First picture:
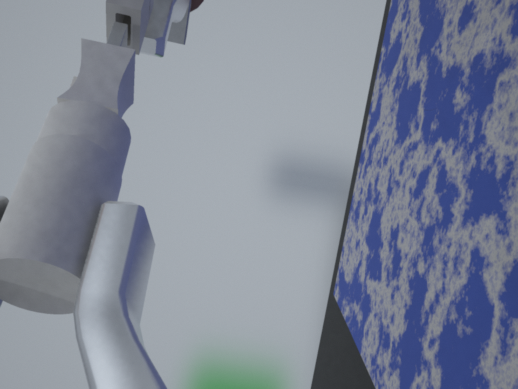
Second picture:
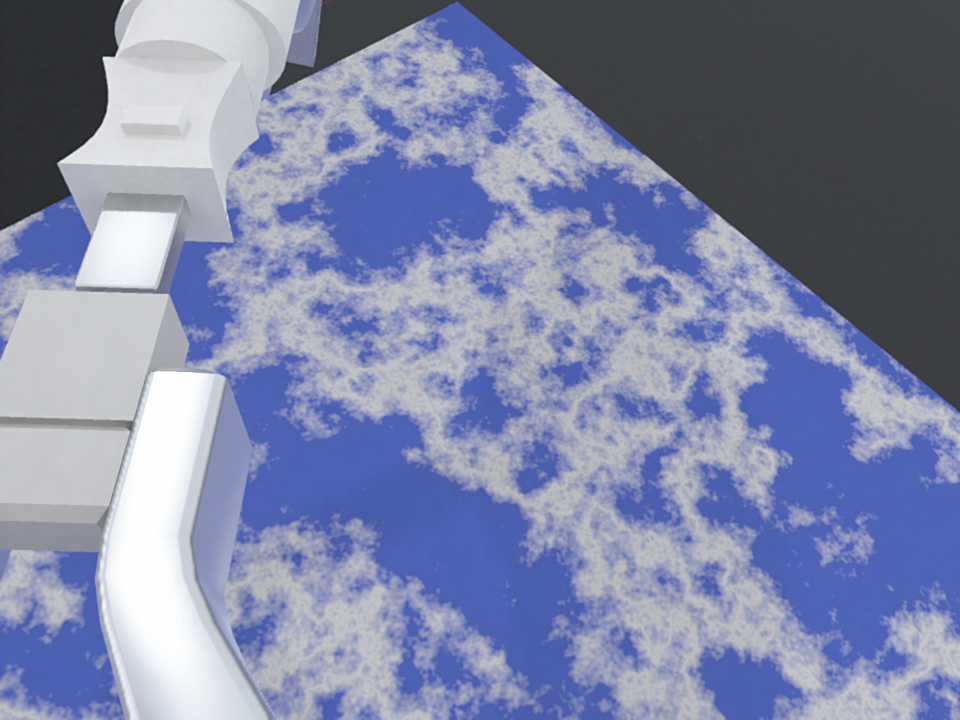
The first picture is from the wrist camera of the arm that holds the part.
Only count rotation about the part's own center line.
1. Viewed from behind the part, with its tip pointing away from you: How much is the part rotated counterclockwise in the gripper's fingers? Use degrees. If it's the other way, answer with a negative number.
-12
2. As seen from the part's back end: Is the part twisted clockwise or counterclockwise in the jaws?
Clockwise
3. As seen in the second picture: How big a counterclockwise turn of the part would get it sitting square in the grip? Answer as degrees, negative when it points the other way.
-12
